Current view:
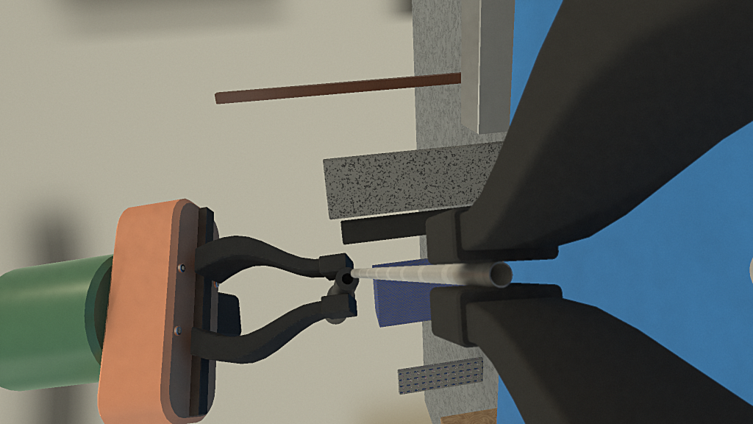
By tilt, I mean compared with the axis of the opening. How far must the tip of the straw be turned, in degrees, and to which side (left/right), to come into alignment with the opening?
8.6 degrees, right
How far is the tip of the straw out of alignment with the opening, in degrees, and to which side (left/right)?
8.6 degrees, left
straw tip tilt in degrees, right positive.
-8.6
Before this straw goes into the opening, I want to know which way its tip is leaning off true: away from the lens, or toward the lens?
Away from the lens
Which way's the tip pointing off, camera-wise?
Away from the camera.
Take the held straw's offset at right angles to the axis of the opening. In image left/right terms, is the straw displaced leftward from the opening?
No
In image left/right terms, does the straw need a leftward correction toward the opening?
Yes
